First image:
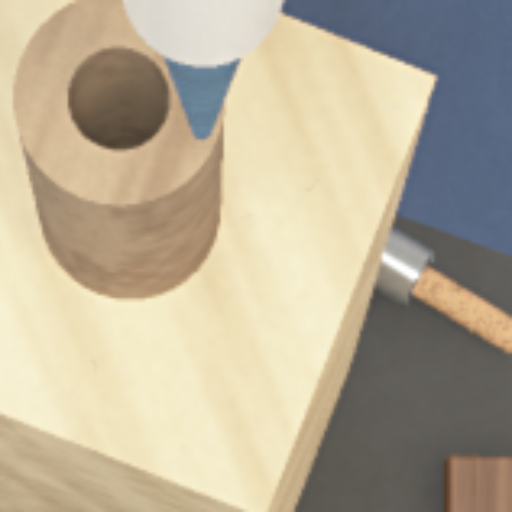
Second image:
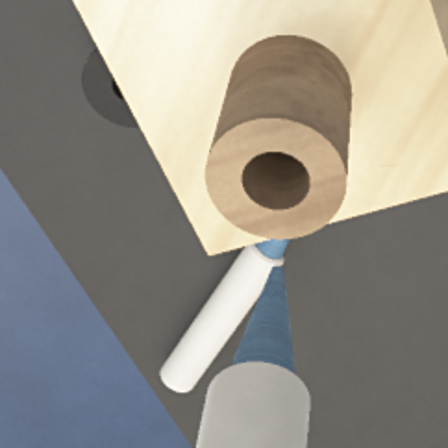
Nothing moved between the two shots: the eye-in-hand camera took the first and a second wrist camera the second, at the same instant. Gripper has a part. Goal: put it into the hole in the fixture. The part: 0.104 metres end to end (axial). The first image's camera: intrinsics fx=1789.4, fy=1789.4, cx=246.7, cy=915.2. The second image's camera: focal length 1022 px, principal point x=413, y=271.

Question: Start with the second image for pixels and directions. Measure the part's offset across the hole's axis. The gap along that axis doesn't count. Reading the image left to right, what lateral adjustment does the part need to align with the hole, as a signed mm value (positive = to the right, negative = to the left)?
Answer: -2.4 mm
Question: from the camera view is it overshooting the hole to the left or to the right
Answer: to the right
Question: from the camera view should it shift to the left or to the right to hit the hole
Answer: to the left
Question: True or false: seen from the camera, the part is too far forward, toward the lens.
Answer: False
